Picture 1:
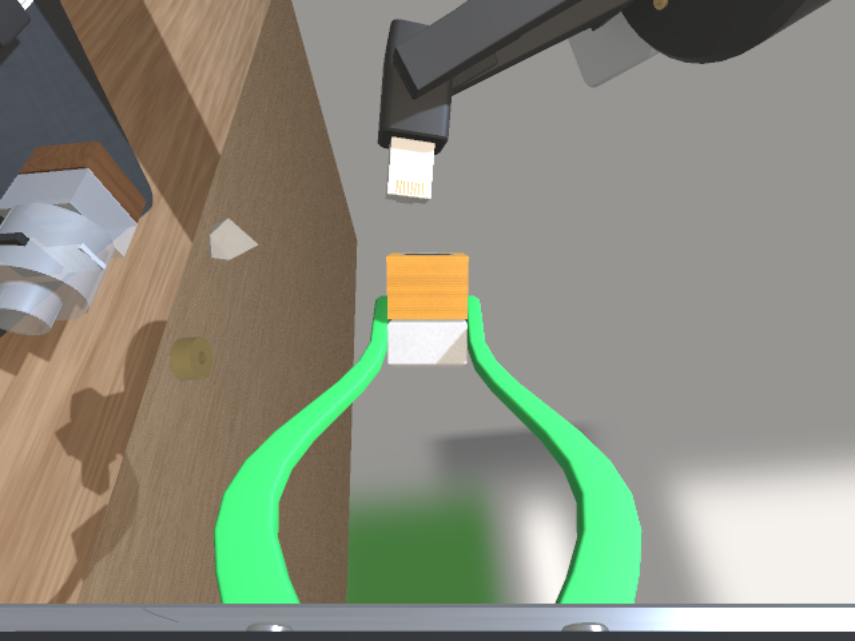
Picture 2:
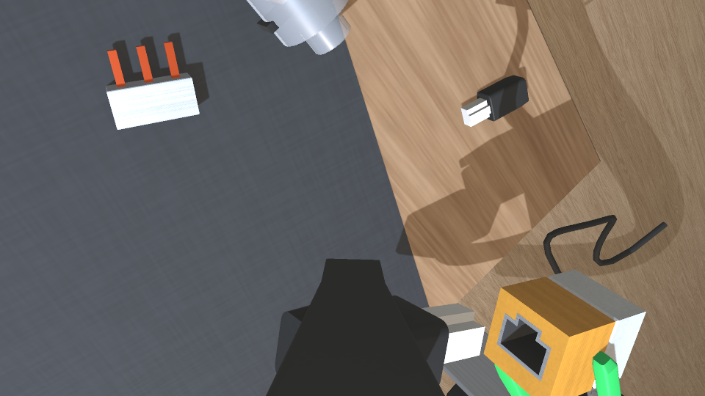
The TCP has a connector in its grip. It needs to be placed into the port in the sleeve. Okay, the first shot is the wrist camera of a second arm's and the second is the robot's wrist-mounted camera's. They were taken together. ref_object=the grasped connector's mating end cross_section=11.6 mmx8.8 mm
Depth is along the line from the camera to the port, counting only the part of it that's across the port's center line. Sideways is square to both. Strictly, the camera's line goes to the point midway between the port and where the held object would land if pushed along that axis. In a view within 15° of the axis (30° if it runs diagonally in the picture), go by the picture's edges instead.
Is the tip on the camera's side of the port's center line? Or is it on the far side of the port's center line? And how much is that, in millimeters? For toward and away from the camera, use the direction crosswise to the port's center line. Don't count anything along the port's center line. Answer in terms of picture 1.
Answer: 5 mm to the far side

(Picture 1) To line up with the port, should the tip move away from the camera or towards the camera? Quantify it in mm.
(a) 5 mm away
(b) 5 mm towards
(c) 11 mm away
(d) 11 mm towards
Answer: b

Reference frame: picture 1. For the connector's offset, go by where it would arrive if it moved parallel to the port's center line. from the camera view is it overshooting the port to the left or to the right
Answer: to the left

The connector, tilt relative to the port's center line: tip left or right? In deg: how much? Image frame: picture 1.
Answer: 5° left

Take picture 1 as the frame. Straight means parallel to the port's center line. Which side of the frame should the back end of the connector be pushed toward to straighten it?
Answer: Left

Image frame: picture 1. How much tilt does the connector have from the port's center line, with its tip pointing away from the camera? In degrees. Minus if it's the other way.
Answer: -9

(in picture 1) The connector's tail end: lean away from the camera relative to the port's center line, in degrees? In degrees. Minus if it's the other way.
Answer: +9

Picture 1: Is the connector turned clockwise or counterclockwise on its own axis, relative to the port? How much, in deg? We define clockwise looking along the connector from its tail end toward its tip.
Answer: 11° counterclockwise
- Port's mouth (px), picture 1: (427, 254)
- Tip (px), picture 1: (407, 199)
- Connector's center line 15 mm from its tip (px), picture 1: (411, 143)
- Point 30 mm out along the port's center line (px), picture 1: (427, 136)
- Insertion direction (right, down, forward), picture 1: [0.00, 0.98, 0.20]
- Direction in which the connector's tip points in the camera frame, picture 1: [-0.08, 1.00, 0.04]
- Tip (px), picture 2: (462, 330)
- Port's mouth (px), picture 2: (522, 346)
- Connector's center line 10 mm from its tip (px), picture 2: (431, 336)
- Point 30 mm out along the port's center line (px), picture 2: (419, 379)
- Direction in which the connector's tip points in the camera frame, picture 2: [0.79, 0.03, 0.61]
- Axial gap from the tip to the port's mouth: 15 mm
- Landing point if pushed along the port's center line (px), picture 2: (509, 317)
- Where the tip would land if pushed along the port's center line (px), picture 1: (407, 253)
